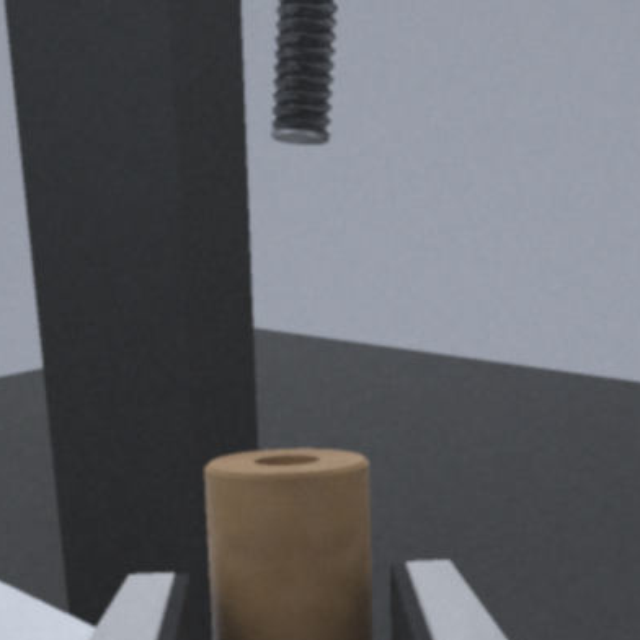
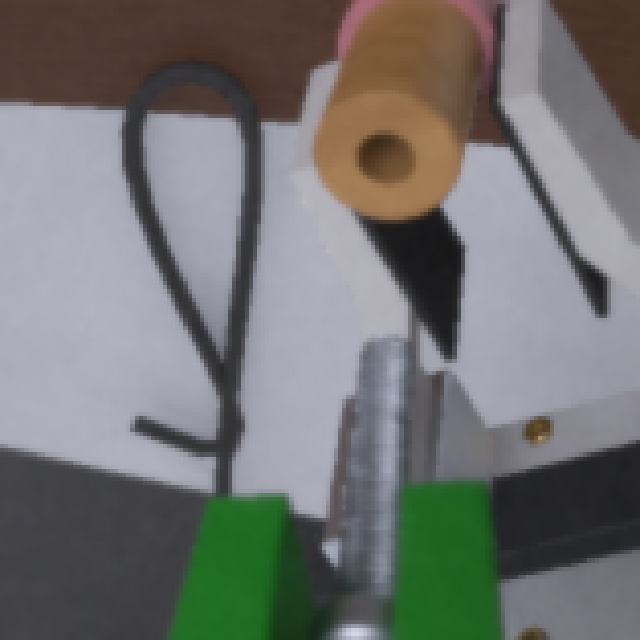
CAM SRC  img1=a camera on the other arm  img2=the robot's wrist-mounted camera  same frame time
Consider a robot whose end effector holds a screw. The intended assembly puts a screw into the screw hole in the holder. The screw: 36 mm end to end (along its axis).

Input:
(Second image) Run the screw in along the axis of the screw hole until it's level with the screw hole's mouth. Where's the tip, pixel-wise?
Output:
[426, 193]
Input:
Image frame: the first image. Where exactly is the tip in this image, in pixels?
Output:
[300, 140]
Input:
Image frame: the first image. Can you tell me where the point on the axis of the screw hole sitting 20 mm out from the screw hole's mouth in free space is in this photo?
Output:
[278, 235]
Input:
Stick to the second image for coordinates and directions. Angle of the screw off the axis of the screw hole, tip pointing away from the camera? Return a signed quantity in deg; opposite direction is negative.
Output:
+2.0
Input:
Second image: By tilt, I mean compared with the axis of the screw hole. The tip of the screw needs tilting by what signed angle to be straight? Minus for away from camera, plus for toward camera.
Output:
+2.0°
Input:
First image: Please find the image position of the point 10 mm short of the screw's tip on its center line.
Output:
[307, 11]
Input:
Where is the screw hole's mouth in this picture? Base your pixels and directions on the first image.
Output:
[286, 460]
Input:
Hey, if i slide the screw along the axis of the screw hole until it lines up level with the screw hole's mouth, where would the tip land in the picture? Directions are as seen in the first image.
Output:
[311, 468]
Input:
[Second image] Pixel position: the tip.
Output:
[387, 356]
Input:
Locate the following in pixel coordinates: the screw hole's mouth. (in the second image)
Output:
[386, 158]
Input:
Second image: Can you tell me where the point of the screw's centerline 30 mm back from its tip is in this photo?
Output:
[367, 605]
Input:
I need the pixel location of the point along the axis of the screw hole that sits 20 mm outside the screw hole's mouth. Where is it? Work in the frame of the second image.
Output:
[353, 271]
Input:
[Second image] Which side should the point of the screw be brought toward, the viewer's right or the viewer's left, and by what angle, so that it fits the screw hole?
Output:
The viewer's right, 4.9°
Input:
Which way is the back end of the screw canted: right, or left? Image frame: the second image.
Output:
It's canted right.
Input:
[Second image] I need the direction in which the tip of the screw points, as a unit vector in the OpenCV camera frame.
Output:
[0.00, -0.72, 0.69]
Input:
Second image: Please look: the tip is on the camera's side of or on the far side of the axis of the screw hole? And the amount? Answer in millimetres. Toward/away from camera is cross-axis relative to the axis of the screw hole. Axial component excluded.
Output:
far side, 2.8 mm
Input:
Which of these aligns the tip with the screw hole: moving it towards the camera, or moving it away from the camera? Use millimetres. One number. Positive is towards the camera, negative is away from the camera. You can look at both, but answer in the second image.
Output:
+2.8
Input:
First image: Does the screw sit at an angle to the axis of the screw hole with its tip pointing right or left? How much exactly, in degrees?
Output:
left, 5.1°
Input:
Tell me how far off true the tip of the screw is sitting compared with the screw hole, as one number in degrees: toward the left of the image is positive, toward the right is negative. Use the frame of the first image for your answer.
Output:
5.1°
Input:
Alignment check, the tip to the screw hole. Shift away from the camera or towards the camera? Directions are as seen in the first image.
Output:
away
